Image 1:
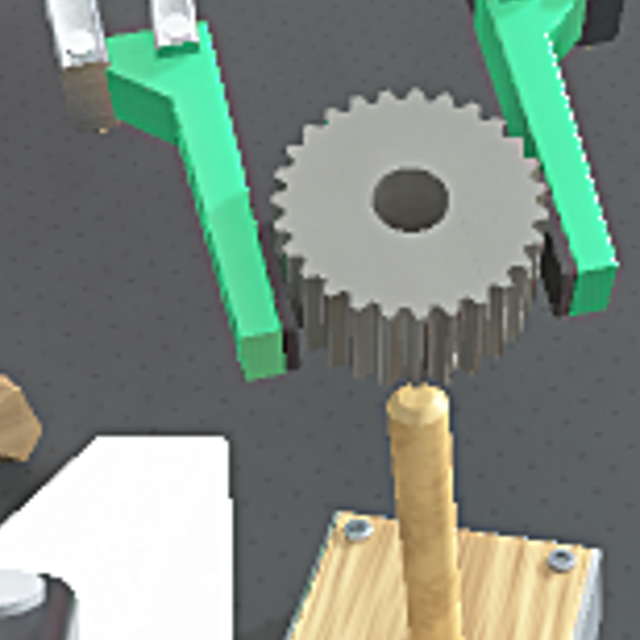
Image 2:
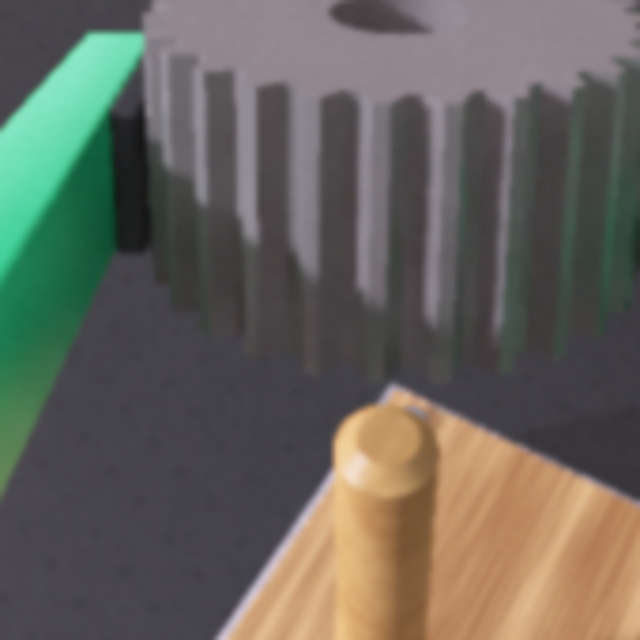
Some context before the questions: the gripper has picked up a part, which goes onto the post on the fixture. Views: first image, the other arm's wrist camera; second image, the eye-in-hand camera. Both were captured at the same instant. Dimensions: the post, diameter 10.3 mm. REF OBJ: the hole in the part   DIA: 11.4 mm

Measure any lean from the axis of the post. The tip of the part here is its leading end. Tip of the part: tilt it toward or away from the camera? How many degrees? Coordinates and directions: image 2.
Away, 19.9°
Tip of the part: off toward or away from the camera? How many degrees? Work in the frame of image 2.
Toward, 19.9°
